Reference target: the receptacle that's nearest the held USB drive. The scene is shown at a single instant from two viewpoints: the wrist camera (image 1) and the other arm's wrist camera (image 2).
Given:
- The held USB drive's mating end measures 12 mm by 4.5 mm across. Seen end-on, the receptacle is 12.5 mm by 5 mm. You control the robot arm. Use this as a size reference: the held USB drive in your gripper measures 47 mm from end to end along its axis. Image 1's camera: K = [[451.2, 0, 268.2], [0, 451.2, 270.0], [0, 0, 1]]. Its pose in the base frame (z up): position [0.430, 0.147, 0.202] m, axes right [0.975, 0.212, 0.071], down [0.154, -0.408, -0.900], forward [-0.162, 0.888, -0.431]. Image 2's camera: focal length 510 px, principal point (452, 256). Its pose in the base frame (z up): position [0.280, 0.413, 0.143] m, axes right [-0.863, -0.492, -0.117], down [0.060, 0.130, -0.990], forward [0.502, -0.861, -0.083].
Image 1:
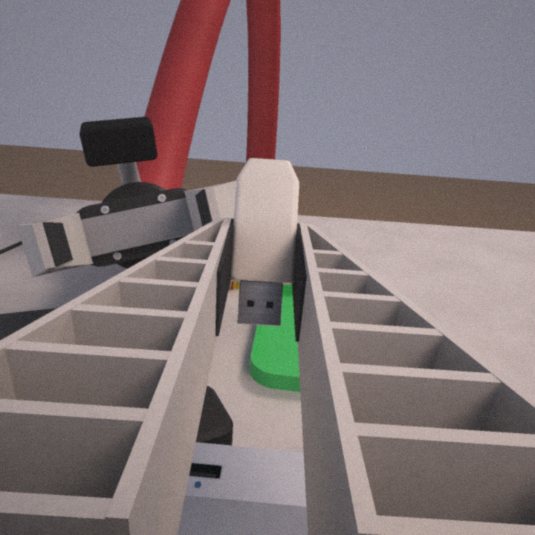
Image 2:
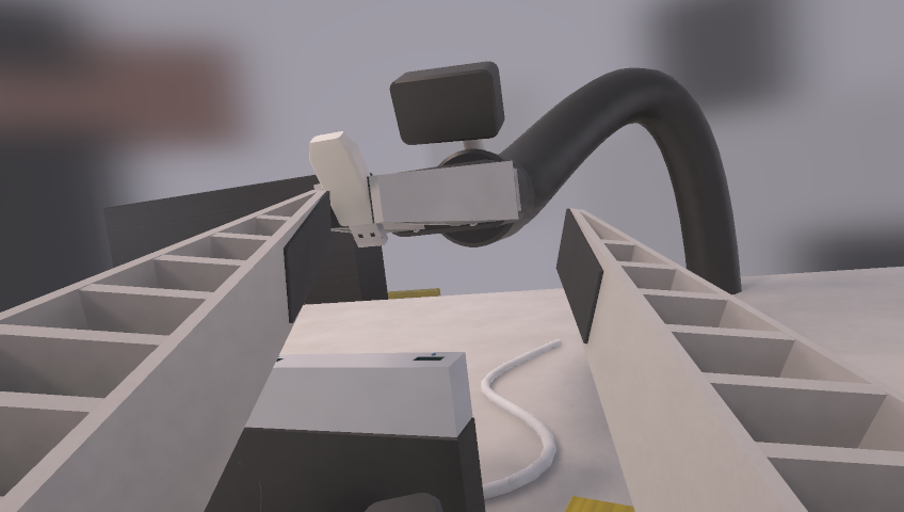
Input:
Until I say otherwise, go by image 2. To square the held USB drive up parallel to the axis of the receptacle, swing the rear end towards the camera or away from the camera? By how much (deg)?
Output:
Away, 30 degrees

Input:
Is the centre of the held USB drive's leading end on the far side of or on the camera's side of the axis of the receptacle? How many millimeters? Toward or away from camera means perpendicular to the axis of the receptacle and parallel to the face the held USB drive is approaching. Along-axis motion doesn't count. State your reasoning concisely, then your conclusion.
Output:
Image 2: lower end at (373, 243), receptacle at (428, 358)
Image 1: lower end at (258, 325), receptacle at (201, 470)
Let g be the gap along the axis, d the offset away from image 2's camera, and s the offset to the right in image 2
s ≈ -16.3 mm
In image 2 it looks 48.0 mm out along the axis: 0.96 g + 0.27 d + 0.01 s = 48.0
In image 1 it looks 36.2 mm out along the axis: 0.65 g - 0.73 d - 0.22 s = 36.2
Solving: g = 50.2 mm, d = 0.0 mm
Answer: 0.0 mm

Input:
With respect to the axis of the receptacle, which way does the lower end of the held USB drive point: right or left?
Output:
Right

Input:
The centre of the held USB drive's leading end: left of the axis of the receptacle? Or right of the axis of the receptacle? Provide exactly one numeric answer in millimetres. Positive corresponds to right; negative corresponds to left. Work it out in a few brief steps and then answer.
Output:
Lower end at (373, 243), receptacle at (428, 358)
Gap along the axis ≈ 50.1 mm
Pushed straight in, it lands at (389, 364)
Its miss has a component of 39.9 px left
Scale that way ≈ 2.45 px/mm
Offset = 39.9 / 2.45 = 16.3 mm
Answer: -16.3

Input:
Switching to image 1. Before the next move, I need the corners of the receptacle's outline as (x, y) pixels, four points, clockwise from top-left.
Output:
(183, 462), (222, 465), (219, 478), (179, 475)

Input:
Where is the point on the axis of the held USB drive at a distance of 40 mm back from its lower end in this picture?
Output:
(267, 185)

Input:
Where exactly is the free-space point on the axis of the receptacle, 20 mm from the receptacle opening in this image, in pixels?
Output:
(201, 421)

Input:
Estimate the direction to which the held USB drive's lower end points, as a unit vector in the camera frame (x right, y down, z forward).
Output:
[-0.06, 0.99, -0.12]

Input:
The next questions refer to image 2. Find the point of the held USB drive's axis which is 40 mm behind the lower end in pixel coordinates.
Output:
(334, 154)

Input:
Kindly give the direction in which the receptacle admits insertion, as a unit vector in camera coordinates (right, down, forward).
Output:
[0.12, 0.99, 0.08]

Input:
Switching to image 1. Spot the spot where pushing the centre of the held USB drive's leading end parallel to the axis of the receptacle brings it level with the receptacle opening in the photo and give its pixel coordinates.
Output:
(249, 455)
